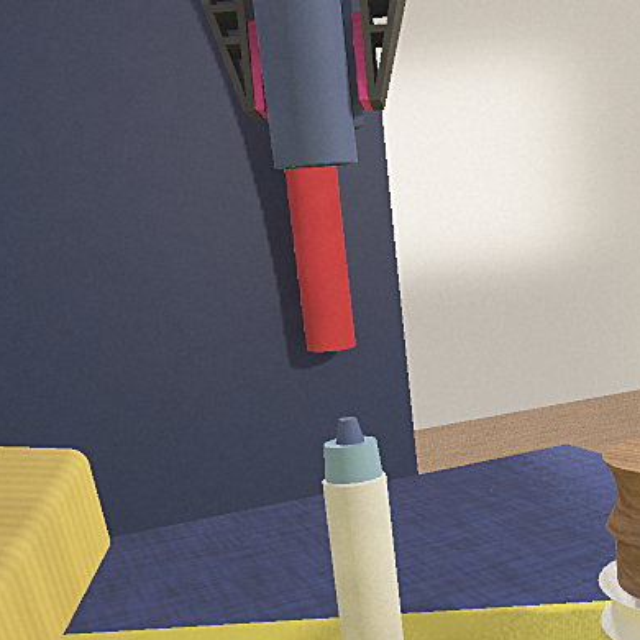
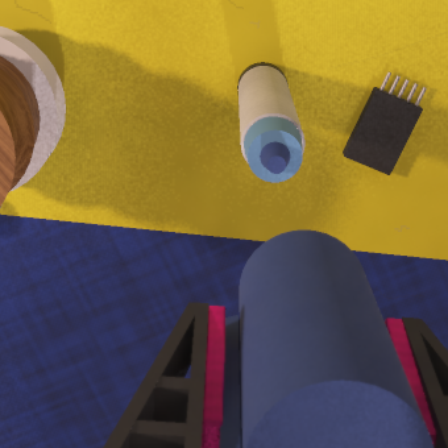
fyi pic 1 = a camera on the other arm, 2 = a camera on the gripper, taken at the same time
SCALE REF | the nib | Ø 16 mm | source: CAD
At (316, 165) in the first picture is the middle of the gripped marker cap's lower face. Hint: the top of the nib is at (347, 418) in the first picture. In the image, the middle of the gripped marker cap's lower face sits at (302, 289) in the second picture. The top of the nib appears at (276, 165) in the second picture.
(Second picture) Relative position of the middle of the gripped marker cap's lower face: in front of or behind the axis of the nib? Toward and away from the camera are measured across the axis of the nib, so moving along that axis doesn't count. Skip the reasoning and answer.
In front
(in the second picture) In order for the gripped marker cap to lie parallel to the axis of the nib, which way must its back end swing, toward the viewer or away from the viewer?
Away
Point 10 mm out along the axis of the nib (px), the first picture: (343, 382)
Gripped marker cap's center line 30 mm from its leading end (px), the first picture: (301, 39)
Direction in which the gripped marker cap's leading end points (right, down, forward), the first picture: [0.07, 0.96, 0.27]
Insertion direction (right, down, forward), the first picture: [0.08, 0.97, 0.22]
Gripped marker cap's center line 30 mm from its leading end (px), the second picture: (324, 397)
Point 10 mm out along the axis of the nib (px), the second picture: (279, 179)
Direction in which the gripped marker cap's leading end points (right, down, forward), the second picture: [0.00, -0.17, 0.99]
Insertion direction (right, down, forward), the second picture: [0.00, -0.22, 0.98]
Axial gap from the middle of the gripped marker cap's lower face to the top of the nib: 67 mm
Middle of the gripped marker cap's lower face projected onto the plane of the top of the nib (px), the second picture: (277, 157)
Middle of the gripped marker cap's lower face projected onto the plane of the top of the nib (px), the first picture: (346, 420)
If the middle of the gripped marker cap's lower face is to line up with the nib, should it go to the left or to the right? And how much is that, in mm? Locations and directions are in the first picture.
0 mm
